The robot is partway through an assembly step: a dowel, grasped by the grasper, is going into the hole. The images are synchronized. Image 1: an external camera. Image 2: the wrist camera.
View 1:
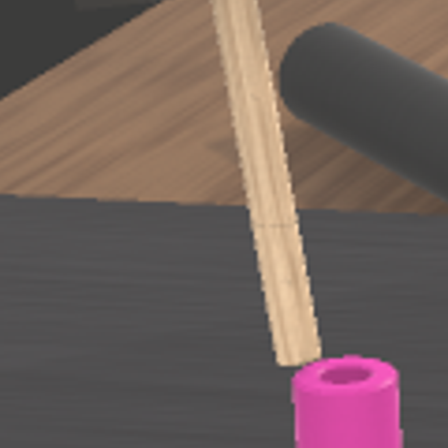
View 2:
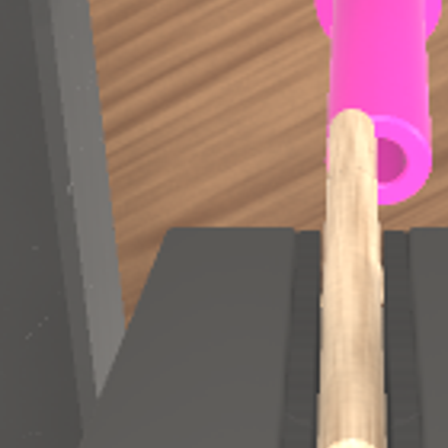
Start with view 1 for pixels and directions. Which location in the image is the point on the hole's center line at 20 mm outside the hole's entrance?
(335, 180)
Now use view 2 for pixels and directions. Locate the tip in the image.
(351, 130)
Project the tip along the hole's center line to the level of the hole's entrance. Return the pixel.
(352, 126)
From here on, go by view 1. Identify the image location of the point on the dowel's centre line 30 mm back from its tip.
(245, 64)
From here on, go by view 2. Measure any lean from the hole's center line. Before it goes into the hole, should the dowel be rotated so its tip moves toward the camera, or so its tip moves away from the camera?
It should be rotated so its tip moves toward the camera.
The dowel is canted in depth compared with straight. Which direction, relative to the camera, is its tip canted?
Away from the camera
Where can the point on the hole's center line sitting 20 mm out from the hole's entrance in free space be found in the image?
(378, 317)
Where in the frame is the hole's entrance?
(378, 163)
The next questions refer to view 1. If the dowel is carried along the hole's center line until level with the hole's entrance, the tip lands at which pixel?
(300, 368)
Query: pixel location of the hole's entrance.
(345, 373)
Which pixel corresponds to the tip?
(300, 362)
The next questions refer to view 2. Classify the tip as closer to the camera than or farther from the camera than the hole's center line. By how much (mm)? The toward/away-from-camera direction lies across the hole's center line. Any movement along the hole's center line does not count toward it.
Closer, 4.1 mm
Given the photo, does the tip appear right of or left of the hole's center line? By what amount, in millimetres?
Left, 2.6 mm
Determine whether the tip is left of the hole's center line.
Yes
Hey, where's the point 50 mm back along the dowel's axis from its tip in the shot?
(351, 428)
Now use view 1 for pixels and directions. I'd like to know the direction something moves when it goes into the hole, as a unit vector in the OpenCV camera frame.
[0.04, 0.98, 0.21]
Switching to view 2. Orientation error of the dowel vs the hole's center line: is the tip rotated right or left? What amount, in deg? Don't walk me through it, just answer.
Left, 0.7°
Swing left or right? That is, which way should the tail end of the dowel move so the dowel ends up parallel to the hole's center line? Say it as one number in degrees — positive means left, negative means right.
0.7
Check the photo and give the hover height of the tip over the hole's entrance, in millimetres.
0.7 mm
